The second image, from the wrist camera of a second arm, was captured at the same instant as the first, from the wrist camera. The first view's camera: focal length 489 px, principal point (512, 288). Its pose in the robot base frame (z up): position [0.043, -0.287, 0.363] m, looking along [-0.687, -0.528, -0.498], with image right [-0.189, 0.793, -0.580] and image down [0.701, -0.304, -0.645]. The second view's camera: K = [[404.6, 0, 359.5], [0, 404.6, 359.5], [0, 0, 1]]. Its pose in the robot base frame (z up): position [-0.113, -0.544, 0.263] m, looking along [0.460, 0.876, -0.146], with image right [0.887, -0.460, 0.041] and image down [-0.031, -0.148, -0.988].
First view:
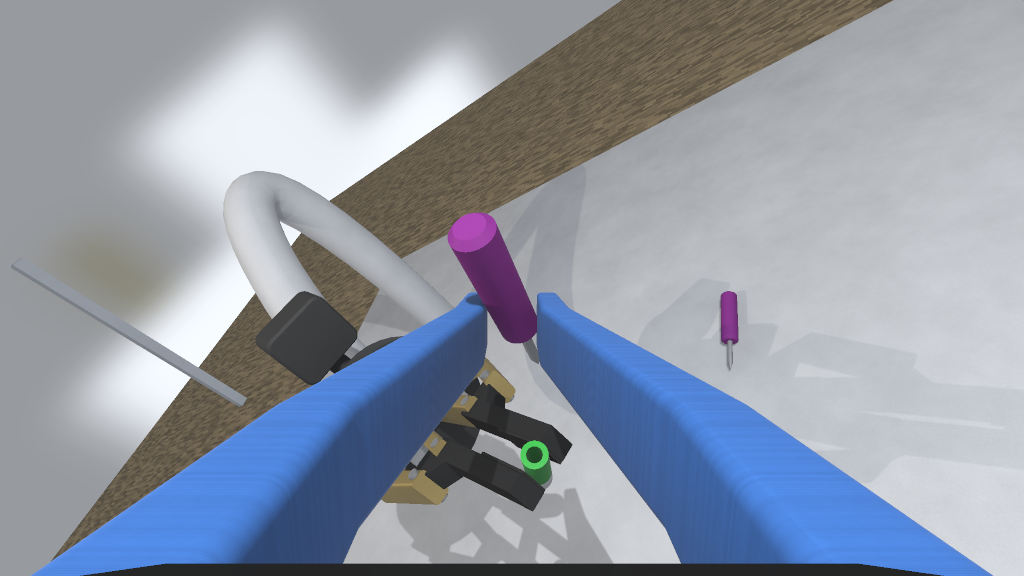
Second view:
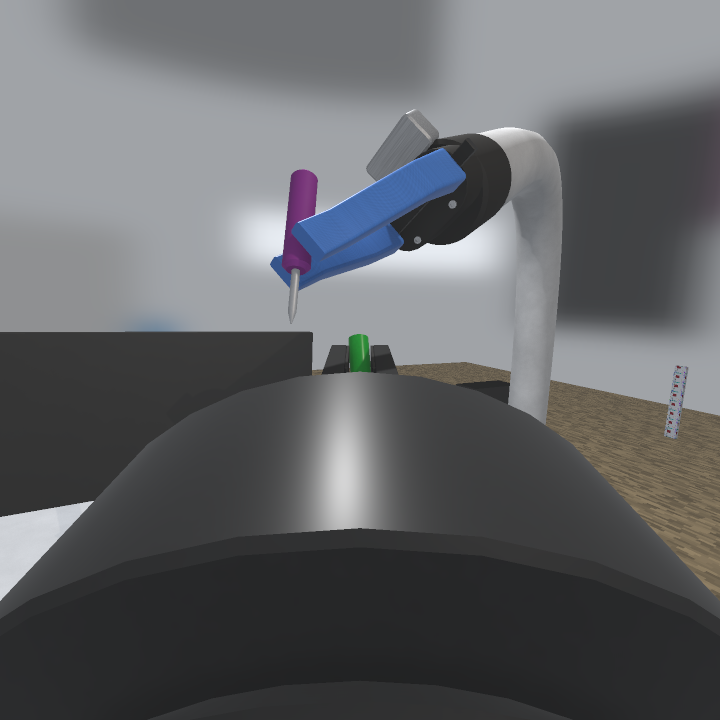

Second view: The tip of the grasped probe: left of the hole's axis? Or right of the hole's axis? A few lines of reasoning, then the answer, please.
Tip at (291, 323), hole at (358, 338)
Gap along the axis ≈ 0.5 mm
Pushed straight in, it lands at (291, 324)
Its miss has a component of 66.7 px left
Scale that way ≈ 2.3 px/mm
Offset = 66.7 / 2.3 = 29.0 mm
Answer: Left
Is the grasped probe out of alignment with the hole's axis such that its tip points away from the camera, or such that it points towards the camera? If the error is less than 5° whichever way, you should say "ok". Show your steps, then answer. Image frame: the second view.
Tip at (291, 323)
50 mm back along its center line: (300, 221)
If it were straight, that would be at (291, 229)
The difference has a component of 9.2 px towards the camera
At about 1.54 px/mm, that's 9.2 / 1.54 = 6.0 mm
Its tail end leans asin(6.0 / 50) = 7° that way, so its tip points away from the camera
Answer: Away
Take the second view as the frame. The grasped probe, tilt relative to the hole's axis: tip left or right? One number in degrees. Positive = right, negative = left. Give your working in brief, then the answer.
Tip at (291, 323)
50 mm back along its center line: (300, 221)
If it were straight, that would be at (291, 229)
The difference has a component of 10.3 px right
At about 2.2 px/mm, that's 10.3 / 2.2 = 4.7 mm
Its tail end leans asin(4.7 / 50) = 5° that way, so its tip points left
Answer: -5
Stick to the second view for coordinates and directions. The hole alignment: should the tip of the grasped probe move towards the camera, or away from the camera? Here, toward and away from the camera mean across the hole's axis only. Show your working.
The second view: tip at (291, 323), hole at (358, 338)
The first view: tip at (538, 363), hole at (534, 454)
Let g be the gap along the axis, d the offset away from the second view's camera, and s the offset to the right in the second view
s ≈ -29.0 mm
In the second view it looks 8.0 mm out along the axis: 0.9 g - 0.44 d - 0.04 s = 8.0
In the first view it looks 9.3 mm across the axis (right is positive): 0.72 d - 0.69 s = 9.3
Solving: g = 0.3 mm, d = -14.9 mm
Answer: Away
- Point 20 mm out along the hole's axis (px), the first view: (528, 432)
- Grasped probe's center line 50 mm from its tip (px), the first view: (498, 284)
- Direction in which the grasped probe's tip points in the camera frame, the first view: [0.27, 0.56, 0.78]
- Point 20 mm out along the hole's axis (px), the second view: (355, 300)
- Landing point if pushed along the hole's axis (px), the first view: (538, 364)
